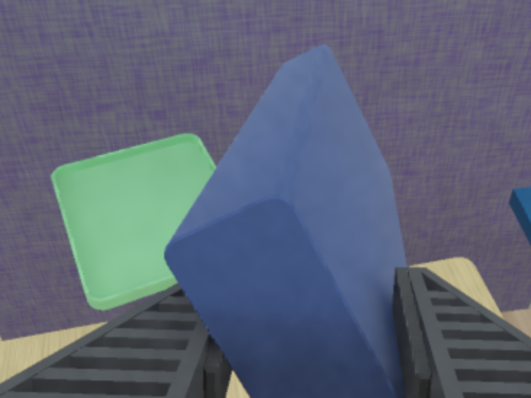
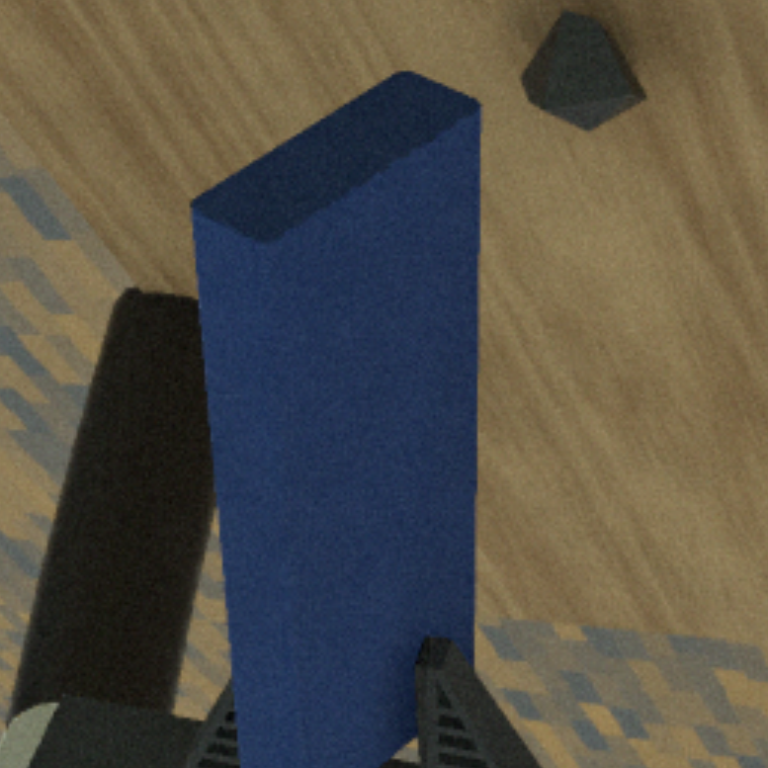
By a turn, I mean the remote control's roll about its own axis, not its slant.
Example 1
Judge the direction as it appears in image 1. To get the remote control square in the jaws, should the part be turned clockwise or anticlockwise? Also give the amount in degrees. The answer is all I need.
Clockwise, 28 degrees
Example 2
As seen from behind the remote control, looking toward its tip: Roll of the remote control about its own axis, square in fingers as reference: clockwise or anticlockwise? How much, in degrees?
Anticlockwise, 28 degrees
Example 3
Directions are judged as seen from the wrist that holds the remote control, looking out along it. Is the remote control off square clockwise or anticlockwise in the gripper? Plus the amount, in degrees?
Anticlockwise, 28 degrees
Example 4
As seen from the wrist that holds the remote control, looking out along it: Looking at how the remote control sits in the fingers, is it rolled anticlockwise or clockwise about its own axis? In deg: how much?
Anticlockwise, 28 degrees
